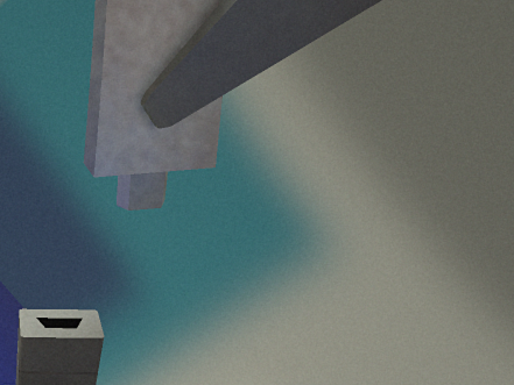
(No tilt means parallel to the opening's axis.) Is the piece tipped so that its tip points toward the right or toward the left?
Its tip points toward the right.
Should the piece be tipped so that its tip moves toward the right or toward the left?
Its tip should move toward the left.
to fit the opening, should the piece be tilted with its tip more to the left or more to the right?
left
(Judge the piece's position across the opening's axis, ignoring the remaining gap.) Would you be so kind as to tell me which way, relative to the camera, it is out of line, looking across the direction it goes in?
Away from the camera
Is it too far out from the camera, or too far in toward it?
Too far out from the camera, 4.6 mm.
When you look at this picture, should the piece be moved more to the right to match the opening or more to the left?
left
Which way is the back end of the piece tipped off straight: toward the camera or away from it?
The back end is tipped away from the camera.
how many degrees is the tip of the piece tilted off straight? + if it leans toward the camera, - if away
+4°
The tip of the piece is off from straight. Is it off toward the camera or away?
toward
